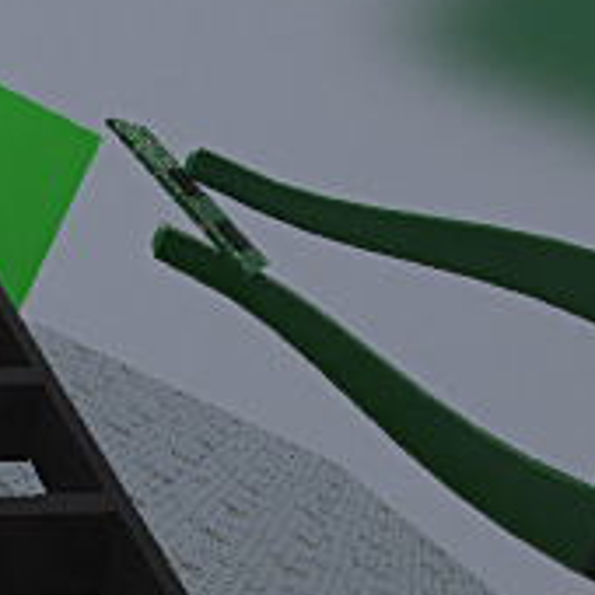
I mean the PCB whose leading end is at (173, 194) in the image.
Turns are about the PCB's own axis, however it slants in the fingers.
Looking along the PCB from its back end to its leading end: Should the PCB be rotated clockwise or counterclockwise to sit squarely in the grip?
Clockwise

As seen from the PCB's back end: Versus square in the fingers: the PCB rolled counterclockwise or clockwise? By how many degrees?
Counterclockwise, 24.2°
